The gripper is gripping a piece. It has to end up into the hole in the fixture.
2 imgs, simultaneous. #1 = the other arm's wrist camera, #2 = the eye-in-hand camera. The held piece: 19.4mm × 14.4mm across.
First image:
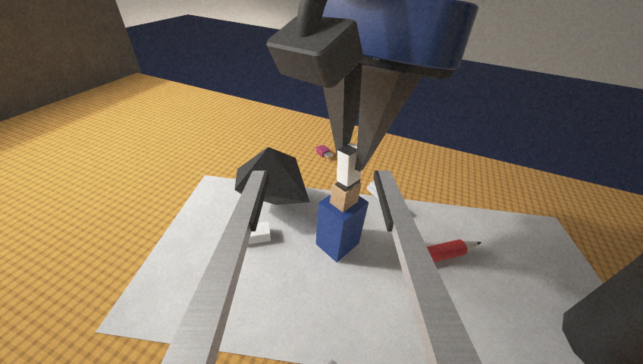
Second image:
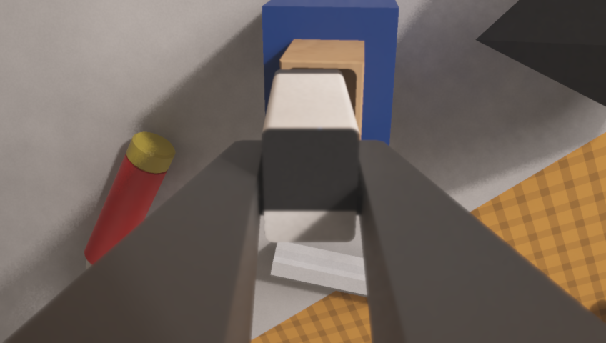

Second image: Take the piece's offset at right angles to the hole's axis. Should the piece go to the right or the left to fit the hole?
It should go to the right.

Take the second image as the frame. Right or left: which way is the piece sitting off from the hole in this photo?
left

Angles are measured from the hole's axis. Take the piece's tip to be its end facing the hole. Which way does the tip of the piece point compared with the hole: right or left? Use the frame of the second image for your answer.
Left

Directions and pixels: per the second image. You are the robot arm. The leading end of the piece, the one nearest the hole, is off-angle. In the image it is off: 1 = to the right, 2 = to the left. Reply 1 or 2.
2

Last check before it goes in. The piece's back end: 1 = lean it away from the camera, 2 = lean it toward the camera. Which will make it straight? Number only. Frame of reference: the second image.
1
